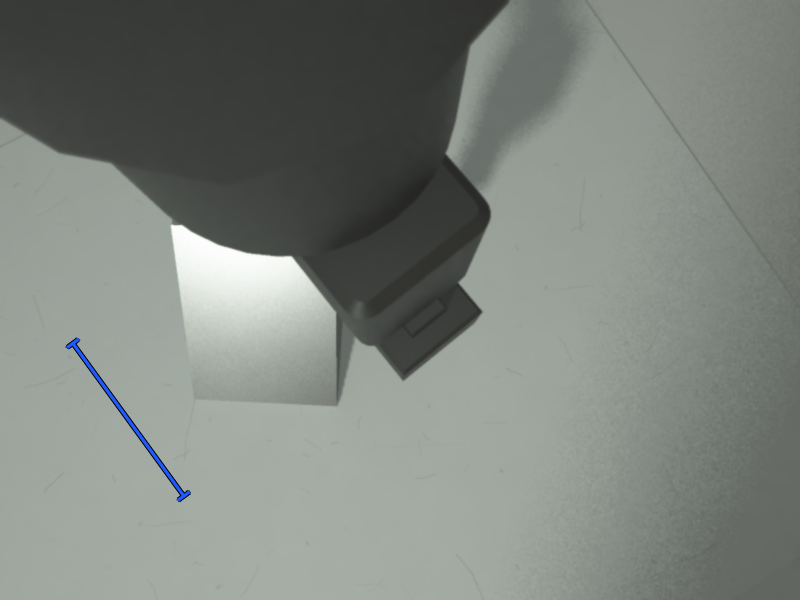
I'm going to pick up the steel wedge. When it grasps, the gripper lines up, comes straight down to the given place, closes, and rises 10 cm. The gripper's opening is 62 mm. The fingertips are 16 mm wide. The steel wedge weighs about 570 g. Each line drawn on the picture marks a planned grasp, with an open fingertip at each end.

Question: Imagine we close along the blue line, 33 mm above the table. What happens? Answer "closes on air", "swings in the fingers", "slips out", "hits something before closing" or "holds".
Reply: closes on air
